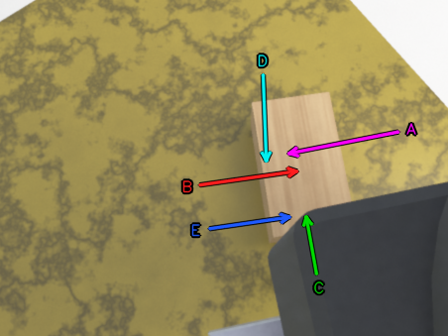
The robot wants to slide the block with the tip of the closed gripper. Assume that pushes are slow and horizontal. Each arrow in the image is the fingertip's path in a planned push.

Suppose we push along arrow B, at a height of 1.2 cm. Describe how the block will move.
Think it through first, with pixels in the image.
The push goes from (200, 184) to (296, 171).
In the image, it goes mostly right.
The center of mass is at (298, 169).
The push's line passes through the center of mass.
Pushing right, through the center of mass, slides it with almost no turn.
Answer: It slides along with almost no turn.
